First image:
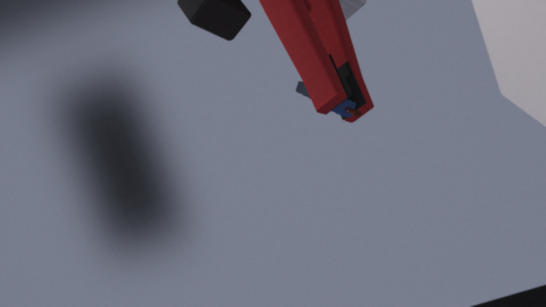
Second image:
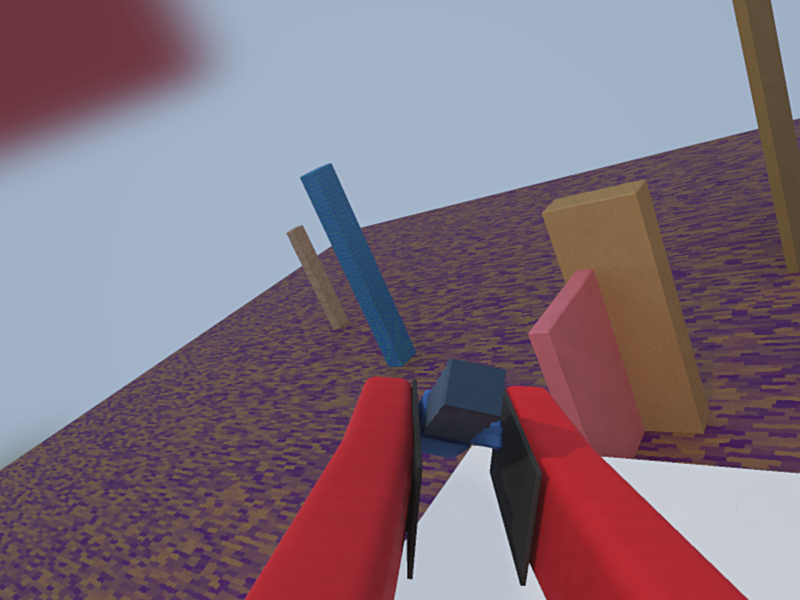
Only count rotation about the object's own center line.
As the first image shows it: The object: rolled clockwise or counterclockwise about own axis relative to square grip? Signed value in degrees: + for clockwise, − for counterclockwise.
-8

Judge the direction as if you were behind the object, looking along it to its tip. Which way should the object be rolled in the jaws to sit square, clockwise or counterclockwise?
counterclockwise
